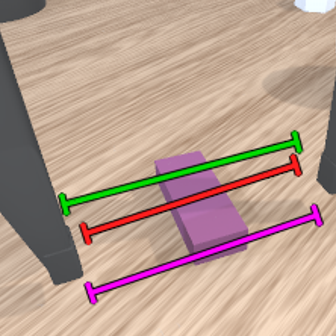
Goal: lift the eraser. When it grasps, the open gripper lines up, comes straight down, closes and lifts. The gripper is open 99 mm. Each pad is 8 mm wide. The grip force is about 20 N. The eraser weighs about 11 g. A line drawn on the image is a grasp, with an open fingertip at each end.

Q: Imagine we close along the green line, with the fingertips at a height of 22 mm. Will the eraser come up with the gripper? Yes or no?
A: No
